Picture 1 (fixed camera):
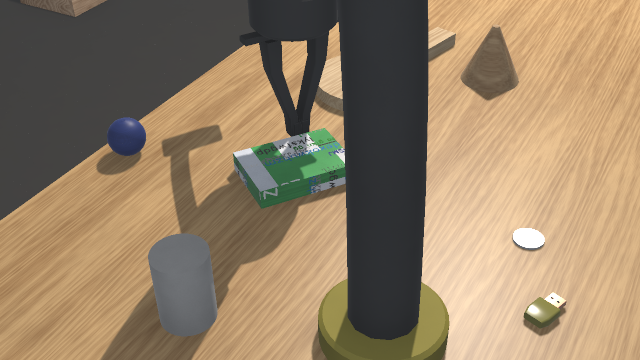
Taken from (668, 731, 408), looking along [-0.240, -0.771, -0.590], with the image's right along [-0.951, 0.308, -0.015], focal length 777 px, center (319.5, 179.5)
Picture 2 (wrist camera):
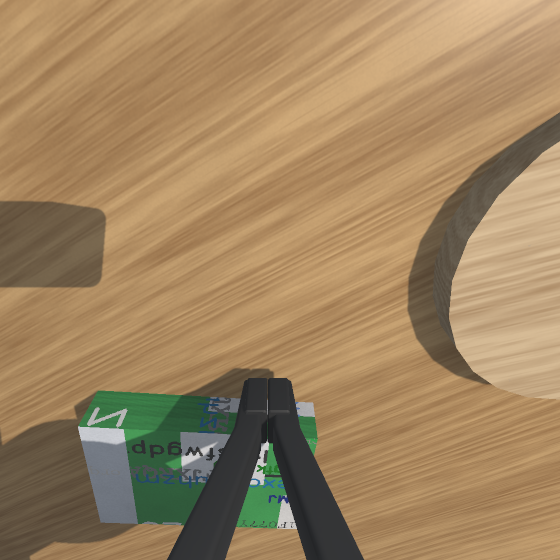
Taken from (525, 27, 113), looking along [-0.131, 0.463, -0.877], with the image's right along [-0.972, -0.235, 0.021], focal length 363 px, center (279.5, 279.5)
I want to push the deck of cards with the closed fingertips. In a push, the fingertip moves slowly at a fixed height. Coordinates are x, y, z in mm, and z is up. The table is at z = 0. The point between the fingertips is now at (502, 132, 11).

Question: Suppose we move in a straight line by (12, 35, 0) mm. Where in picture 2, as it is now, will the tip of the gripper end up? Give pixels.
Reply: (221, 446)

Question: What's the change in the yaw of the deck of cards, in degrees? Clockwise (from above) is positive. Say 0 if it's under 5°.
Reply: 0

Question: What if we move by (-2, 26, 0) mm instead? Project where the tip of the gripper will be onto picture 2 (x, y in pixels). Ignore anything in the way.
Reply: (258, 437)

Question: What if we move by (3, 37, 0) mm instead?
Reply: (242, 452)
